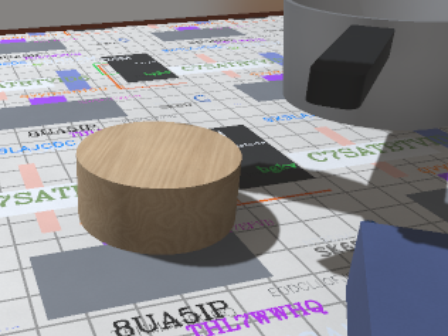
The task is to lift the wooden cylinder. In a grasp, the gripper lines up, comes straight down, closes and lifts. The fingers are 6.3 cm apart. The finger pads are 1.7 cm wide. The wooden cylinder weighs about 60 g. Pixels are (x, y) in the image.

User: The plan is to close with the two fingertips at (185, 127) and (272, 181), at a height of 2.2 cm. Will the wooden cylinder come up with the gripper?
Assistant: No.
